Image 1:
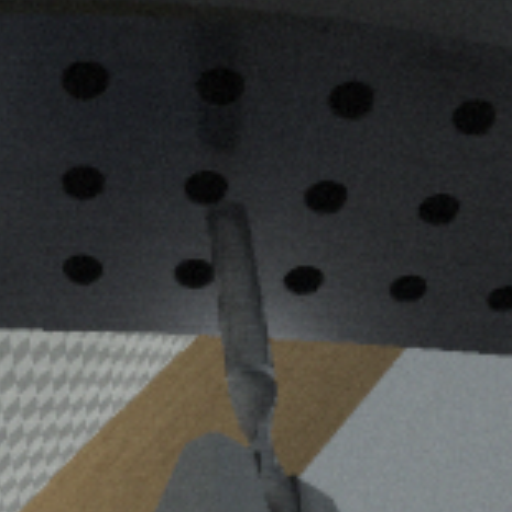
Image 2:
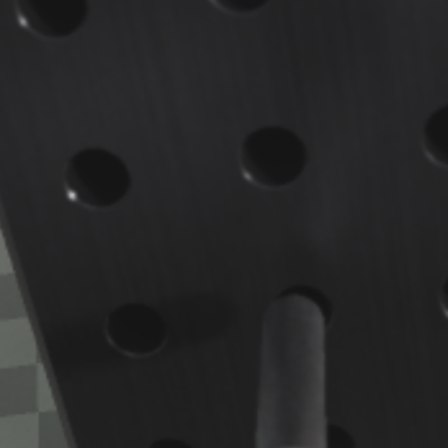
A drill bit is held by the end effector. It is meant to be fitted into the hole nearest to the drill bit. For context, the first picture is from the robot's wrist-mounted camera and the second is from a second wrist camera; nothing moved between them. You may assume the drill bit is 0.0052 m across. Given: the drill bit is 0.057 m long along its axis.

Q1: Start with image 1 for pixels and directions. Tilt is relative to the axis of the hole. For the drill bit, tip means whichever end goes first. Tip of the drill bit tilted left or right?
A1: Left
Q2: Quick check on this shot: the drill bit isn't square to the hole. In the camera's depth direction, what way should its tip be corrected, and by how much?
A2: Away from the camera, 4°
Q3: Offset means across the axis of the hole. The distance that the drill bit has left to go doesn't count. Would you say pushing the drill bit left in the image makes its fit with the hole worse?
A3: No
